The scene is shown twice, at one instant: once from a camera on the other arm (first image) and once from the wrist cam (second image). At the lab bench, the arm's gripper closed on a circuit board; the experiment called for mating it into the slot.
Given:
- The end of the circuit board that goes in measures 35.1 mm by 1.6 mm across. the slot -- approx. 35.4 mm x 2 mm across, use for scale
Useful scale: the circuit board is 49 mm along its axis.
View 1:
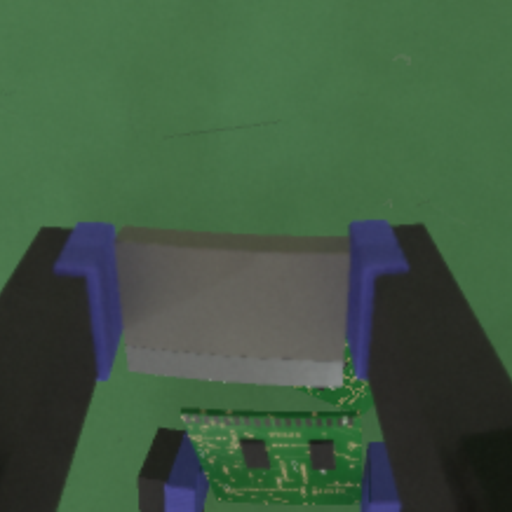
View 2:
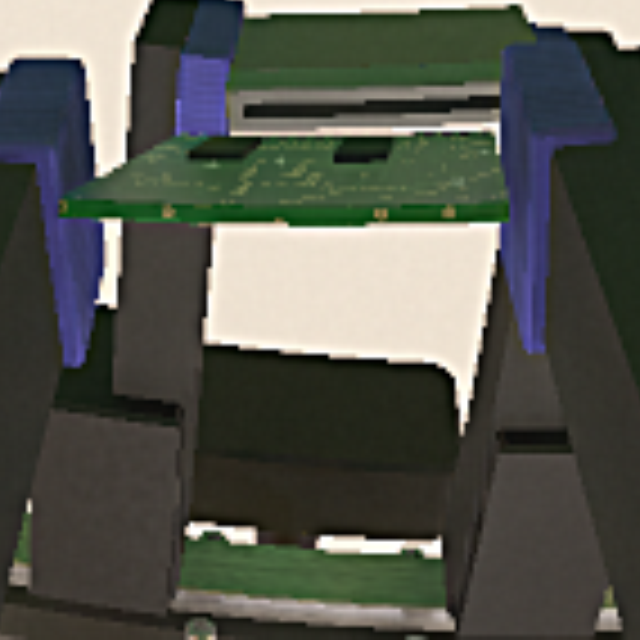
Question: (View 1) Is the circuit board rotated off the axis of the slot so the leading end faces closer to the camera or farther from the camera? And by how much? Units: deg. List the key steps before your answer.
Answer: Leading end at [269, 414]
30 mm back along its center line: [282, 473]
If it were straight, that would be at [268, 501]
The difference has a component of 24.6 px farther from the camera
At about 3.19 px/mm, that's 24.6 / 3.19 = 7.7 mm
Its back end leans asin(7.7 / 30) = 15° that way, so its leading end points closer to the camera
Answer: closer, 15 degrees
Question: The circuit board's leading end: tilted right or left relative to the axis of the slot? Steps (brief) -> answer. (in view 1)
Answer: Leading end at [269, 414]
30 mm back along its center line: [282, 473]
If it were straight, that would be at [268, 501]
The difference has a component of 14.7 px right
At about 4.58 px/mm, that's 14.7 / 4.58 = 3.2 mm
Its back end leans asin(3.2 / 30) = 6° that way, so its leading end points left
Answer: left
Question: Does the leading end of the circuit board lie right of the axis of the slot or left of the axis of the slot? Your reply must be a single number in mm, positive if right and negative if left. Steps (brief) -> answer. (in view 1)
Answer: Leading end at [269, 414], slot at [235, 373]
Gap along the axis ≈ 11.2 mm
Pushed straight in, it lands at [269, 374]
Its miss has a component of 33.7 px right
Scale that way ≈ 5.43 px/mm
Offset = 33.7 / 5.43 = 6.2 mm
Answer: +6.2
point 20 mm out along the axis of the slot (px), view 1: [237, 441]
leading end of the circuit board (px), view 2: [336, 140]
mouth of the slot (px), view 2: [389, 107]
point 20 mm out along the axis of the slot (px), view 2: [394, 174]
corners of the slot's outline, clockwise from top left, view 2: [241, 103], [536, 92], [536, 107], [241, 118]
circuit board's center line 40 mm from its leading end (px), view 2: [293, 198]
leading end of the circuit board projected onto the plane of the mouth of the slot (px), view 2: [337, 105]
